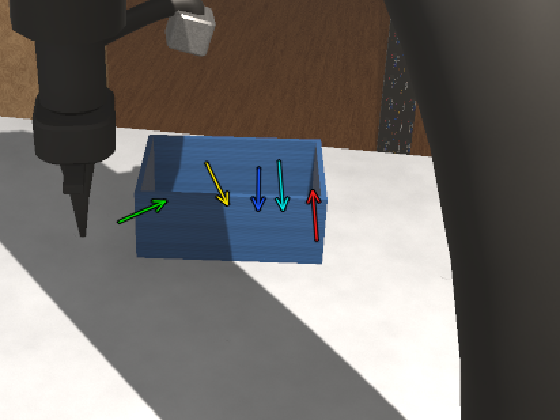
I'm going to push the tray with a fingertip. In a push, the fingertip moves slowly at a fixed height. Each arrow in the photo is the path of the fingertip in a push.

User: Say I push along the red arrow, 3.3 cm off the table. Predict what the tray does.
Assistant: It slides, and turns counterclockwise by about 30° (seen from above).
